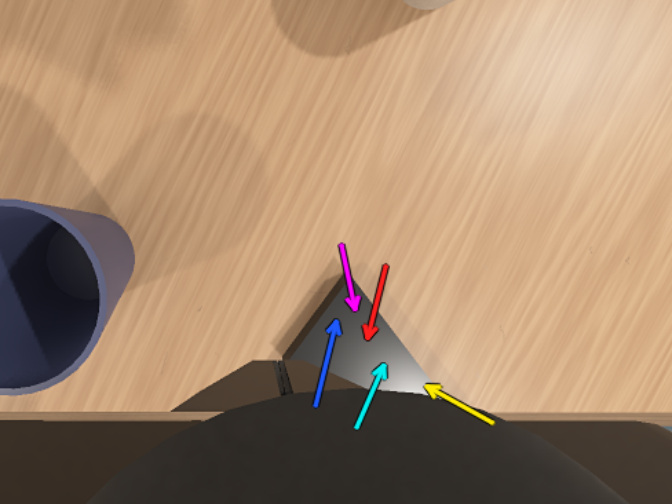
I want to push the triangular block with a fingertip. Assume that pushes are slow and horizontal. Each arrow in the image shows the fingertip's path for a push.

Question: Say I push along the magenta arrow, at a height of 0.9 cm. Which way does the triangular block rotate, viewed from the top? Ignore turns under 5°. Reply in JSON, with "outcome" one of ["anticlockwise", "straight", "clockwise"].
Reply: {"outcome": "straight"}
